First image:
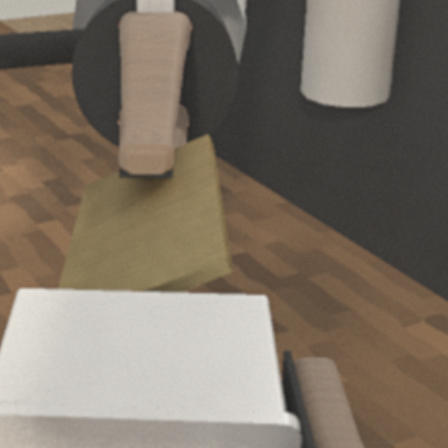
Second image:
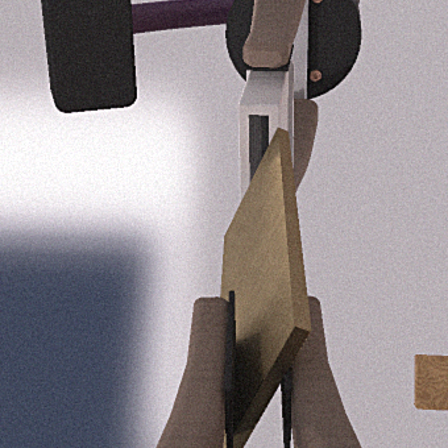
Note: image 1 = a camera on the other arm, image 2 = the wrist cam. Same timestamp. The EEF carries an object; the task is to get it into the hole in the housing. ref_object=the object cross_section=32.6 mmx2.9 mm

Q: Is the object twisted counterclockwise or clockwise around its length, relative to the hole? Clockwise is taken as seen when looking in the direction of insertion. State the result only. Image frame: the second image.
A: clockwise
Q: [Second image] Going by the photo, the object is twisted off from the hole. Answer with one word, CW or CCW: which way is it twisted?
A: CW
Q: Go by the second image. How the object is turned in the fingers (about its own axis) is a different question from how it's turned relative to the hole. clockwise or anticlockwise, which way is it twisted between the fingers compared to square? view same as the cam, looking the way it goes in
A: clockwise
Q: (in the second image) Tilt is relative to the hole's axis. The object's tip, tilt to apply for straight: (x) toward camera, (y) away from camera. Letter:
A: x
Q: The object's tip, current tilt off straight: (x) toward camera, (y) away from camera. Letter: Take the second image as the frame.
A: y
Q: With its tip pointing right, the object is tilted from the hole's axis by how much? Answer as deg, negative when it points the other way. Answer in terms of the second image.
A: -6
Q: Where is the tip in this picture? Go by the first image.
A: (139, 300)
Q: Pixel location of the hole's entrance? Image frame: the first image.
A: (141, 318)
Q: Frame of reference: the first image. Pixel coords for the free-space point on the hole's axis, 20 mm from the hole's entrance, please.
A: (146, 258)
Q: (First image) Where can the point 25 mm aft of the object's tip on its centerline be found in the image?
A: (143, 244)
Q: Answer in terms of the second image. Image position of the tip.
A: (255, 185)
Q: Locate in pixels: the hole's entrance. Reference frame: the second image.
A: (259, 179)
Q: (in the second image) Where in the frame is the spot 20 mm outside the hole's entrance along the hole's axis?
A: (250, 218)
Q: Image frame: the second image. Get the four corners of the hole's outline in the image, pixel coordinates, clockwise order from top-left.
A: (248, 114), (268, 115), (269, 238), (250, 238)
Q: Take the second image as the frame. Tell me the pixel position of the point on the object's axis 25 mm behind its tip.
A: (255, 236)
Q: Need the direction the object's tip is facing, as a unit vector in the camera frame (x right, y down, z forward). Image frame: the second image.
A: [0.00, -0.41, 0.91]
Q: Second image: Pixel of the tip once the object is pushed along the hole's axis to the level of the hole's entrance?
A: (257, 176)
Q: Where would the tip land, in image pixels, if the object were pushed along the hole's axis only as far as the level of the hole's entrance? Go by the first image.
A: (137, 315)
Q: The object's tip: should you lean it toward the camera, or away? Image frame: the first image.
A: away
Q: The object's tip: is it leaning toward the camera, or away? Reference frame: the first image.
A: toward
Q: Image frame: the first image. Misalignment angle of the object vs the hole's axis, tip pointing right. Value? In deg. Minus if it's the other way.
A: 0
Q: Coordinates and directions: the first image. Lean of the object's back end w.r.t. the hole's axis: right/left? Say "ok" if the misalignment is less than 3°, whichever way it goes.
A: ok
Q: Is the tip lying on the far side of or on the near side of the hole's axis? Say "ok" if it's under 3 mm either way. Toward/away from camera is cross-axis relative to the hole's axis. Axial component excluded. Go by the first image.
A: ok
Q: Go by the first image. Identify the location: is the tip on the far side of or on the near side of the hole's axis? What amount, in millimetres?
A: 0.5 mm to the near side
